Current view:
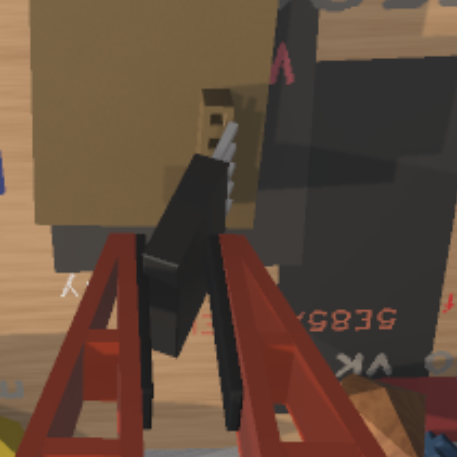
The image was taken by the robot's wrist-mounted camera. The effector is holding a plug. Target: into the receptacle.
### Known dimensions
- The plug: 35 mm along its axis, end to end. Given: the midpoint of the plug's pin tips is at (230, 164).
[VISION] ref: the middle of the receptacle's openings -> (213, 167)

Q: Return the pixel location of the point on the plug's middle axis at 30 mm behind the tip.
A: (170, 288)

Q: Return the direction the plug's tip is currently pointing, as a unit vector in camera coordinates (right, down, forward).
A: [0.41, -0.69, 0.59]

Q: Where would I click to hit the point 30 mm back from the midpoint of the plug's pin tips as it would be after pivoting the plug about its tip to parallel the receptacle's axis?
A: (250, 261)

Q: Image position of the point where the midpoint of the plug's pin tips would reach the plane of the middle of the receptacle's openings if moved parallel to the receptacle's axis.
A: (228, 152)

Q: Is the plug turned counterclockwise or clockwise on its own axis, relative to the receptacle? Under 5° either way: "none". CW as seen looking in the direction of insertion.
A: none

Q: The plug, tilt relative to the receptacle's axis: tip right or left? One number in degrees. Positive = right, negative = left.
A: 26.8

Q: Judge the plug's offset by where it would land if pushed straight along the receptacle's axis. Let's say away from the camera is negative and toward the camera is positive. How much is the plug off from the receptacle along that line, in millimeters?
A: +2.7 mm

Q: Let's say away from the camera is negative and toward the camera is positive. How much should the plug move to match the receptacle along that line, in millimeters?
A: -2.7 mm

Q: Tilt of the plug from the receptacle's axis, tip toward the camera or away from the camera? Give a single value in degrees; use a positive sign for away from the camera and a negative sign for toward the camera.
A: -12.1

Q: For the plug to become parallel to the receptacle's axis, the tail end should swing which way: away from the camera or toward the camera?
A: toward

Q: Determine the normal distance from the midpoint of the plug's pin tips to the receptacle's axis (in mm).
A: 4.2 mm
